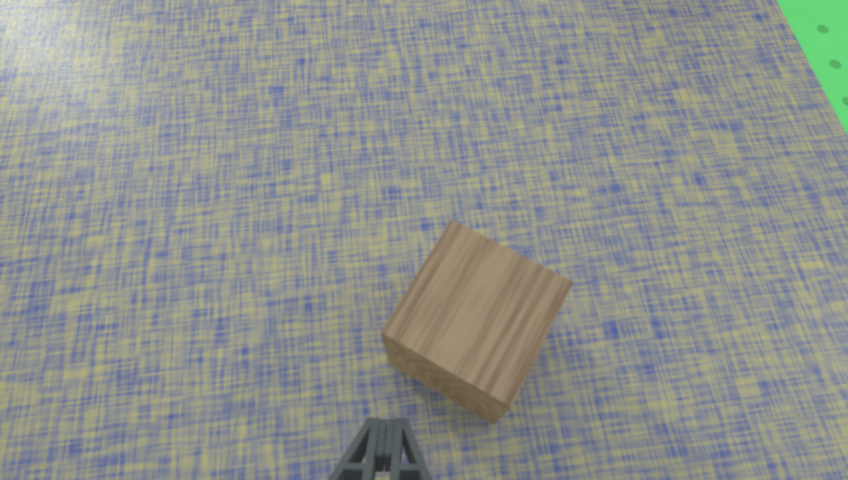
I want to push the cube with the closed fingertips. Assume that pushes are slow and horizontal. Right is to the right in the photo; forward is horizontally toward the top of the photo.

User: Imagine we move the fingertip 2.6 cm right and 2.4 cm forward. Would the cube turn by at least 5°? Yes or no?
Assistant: Yes
